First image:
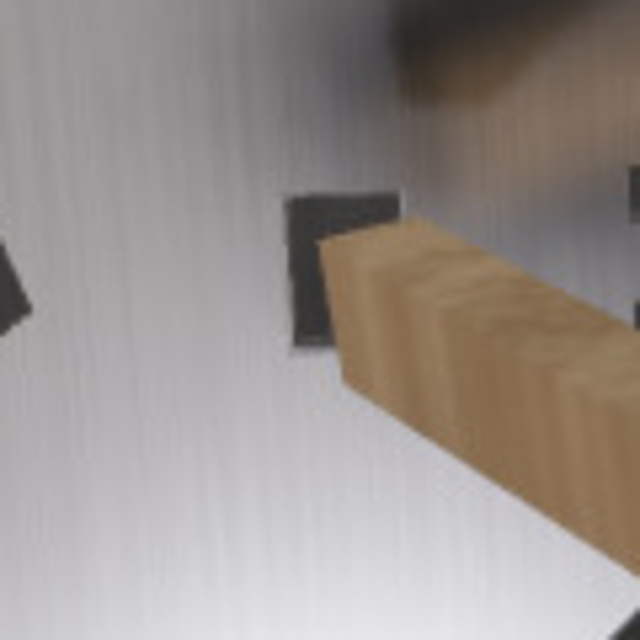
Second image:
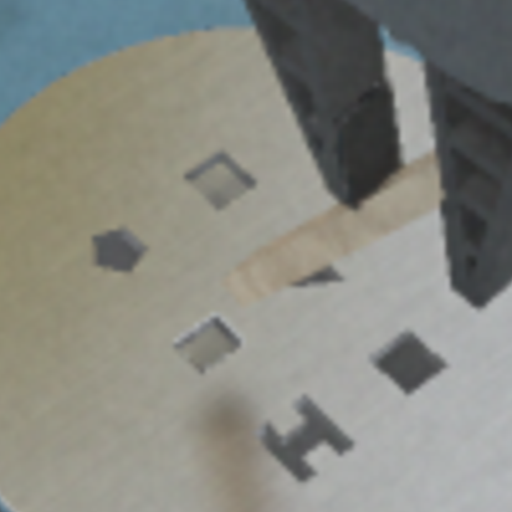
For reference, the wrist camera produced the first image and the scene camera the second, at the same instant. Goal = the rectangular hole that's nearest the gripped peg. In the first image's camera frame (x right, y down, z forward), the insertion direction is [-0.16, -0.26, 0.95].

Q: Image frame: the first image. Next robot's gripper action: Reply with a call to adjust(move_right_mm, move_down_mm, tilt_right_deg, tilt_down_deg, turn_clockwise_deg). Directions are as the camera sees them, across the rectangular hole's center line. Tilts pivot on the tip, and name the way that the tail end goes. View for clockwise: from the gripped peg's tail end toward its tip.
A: adjust(-3.5, 3.1, -25, -2, 6)
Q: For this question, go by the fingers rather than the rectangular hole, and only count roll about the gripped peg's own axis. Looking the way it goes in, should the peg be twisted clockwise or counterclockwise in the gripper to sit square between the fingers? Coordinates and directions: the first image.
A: It should be twisted clockwise in the gripper.
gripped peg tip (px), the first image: (379, 299)
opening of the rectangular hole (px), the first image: (346, 274)
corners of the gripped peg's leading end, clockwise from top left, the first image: (316, 239), (416, 215), (439, 358), (342, 383)
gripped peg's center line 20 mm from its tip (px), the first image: (531, 388)
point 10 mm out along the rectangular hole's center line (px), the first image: (333, 312)
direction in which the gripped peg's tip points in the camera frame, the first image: [-0.56, -0.25, 0.79]
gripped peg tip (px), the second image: (249, 279)
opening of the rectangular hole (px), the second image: (208, 342)
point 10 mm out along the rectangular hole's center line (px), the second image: (214, 310)
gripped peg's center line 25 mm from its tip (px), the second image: (307, 248)
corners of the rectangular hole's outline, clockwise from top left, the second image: (174, 343), (216, 313), (243, 341), (201, 371)
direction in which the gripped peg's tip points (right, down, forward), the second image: [-0.22, 0.23, 0.95]
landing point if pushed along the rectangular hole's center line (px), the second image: (237, 346)
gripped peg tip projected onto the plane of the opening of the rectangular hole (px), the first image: (402, 221)
